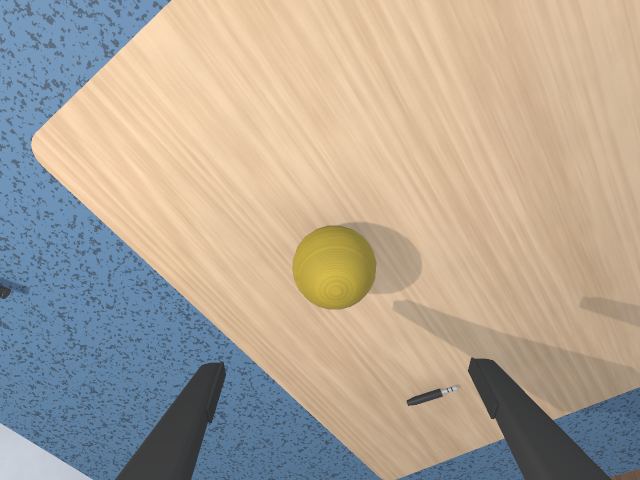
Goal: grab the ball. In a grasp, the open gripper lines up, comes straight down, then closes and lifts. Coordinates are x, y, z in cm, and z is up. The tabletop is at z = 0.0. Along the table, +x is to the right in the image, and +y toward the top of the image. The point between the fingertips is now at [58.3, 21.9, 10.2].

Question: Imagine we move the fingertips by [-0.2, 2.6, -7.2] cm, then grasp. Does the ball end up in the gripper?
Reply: No.

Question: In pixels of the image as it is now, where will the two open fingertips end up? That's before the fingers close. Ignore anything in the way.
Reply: [247, 235] and [425, 232]

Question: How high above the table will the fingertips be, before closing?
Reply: 3.0 cm
